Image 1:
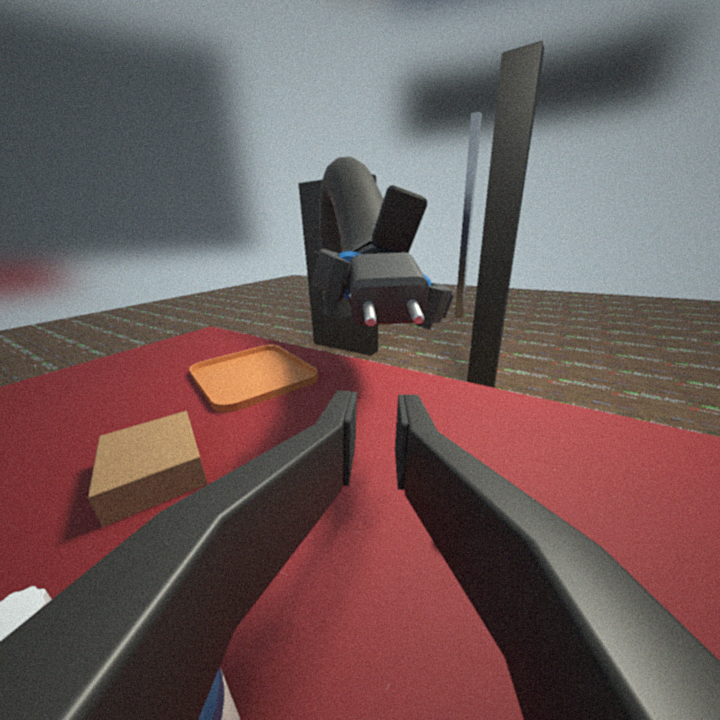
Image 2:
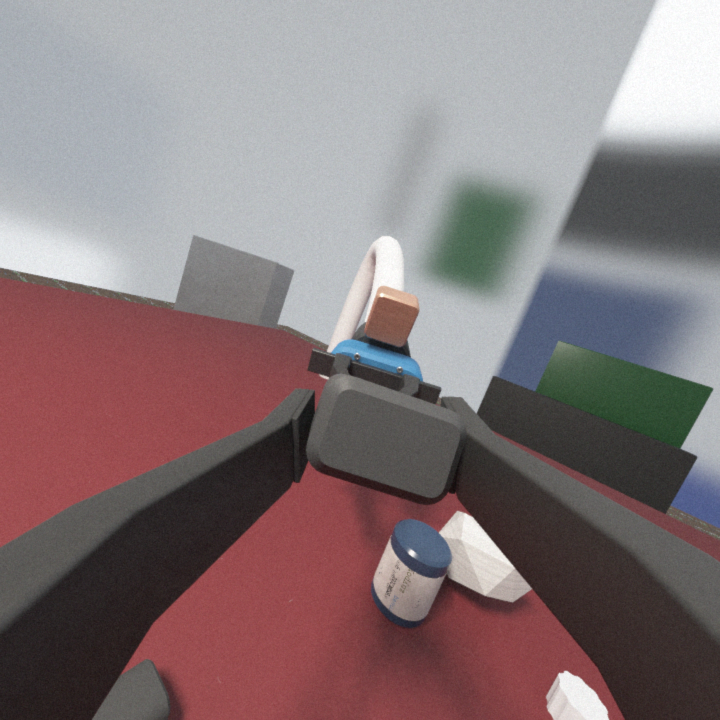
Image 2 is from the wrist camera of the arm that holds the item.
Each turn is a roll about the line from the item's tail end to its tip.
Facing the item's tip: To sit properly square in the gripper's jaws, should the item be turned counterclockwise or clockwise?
clockwise
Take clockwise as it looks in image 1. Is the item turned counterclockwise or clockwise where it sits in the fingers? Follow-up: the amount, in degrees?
counterclockwise, 16°
